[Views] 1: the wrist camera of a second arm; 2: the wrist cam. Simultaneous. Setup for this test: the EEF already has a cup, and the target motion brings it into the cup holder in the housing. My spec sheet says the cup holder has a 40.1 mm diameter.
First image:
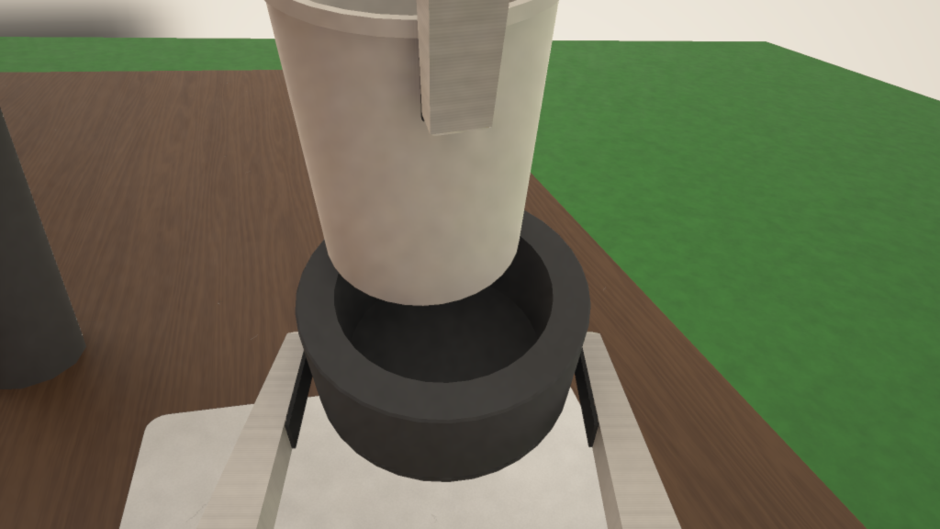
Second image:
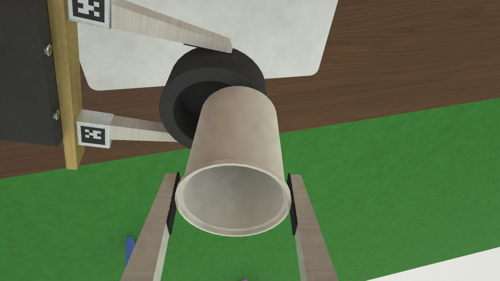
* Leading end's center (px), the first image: (423, 229)
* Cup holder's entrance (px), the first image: (444, 287)
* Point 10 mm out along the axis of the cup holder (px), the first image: (444, 249)
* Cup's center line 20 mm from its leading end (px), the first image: (420, 145)
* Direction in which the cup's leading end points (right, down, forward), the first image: [-0.03, 0.66, 0.75]
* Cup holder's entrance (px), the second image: (213, 116)
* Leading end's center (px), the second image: (238, 119)
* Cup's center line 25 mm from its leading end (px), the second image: (236, 154)
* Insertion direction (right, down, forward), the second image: [0.01, -0.65, 0.76]
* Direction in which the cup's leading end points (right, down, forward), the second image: [0.01, -0.65, 0.76]
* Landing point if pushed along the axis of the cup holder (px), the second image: (239, 115)
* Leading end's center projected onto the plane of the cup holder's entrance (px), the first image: (423, 239)
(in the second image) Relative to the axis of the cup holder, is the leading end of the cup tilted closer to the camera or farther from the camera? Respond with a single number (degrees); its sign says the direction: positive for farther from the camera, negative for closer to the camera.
0
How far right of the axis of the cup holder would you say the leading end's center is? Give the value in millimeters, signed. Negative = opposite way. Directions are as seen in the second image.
12.5
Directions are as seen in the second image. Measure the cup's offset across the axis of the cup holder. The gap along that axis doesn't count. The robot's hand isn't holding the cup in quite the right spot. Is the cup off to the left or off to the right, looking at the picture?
It's off to the right.
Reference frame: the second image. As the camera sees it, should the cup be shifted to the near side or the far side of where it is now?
the far side
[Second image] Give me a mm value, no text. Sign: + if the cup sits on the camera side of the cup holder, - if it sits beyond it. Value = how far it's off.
2.4
